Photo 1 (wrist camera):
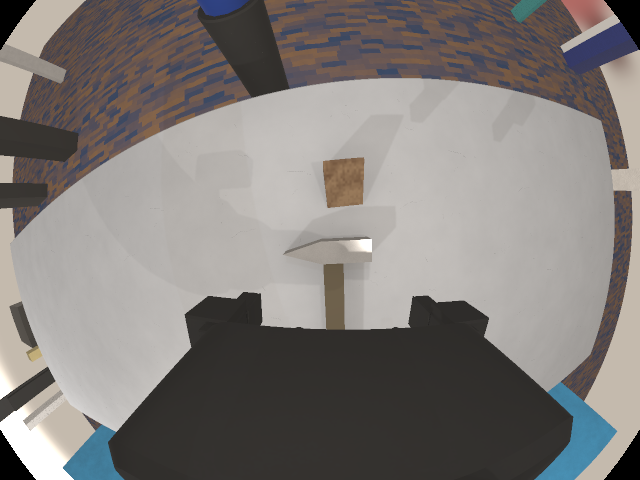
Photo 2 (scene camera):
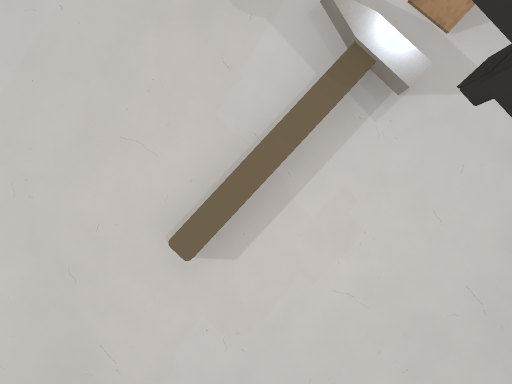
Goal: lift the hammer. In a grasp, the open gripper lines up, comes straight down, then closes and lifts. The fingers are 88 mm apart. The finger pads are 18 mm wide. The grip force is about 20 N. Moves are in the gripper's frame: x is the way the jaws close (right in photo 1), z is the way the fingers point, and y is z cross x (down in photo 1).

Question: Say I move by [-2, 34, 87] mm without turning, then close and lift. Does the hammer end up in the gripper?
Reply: Yes.

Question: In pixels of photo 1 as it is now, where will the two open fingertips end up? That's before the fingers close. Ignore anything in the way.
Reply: [283, 304] and [373, 306]

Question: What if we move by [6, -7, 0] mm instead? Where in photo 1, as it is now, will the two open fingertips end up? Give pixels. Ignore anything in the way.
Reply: [270, 297] and [420, 299]

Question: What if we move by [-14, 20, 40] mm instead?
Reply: [258, 309] and [371, 313]

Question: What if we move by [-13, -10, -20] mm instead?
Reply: [226, 302] and [402, 308]

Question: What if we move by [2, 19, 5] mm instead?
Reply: [268, 330] and [405, 332]
